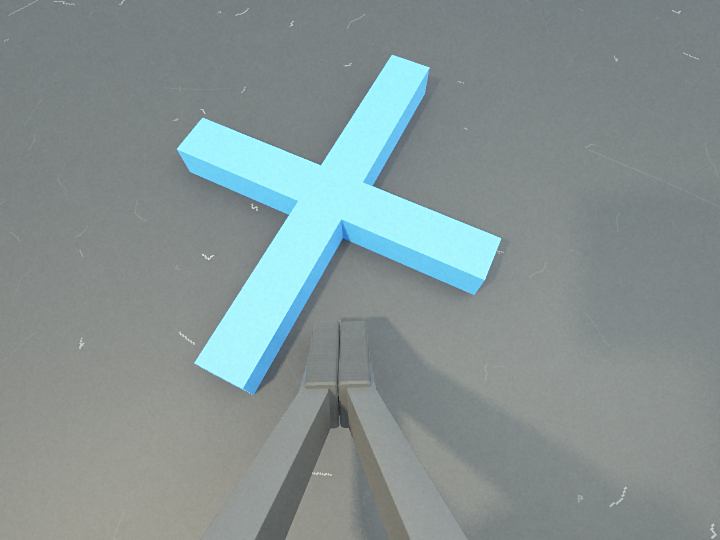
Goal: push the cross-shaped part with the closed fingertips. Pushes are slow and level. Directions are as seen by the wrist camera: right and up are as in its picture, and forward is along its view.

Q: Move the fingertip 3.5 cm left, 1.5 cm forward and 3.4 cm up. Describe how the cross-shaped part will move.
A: It slides, and turns clockwise by about 30° (seen from above).
